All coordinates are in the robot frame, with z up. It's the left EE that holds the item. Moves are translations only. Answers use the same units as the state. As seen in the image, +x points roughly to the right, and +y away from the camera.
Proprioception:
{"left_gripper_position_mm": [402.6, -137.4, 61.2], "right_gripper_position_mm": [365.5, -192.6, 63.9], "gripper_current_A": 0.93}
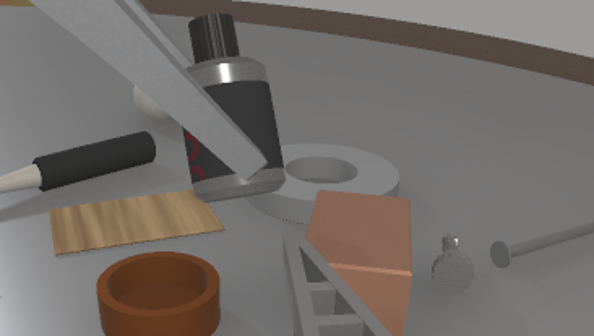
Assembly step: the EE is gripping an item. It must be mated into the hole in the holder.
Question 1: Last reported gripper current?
0.93 A
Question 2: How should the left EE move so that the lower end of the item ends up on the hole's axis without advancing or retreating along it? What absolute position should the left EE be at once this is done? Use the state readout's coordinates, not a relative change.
[381.5, -137.9, 61.2]
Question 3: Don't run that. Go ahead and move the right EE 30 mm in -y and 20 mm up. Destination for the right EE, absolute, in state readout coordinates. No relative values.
[365.5, -222.6, 83.9]
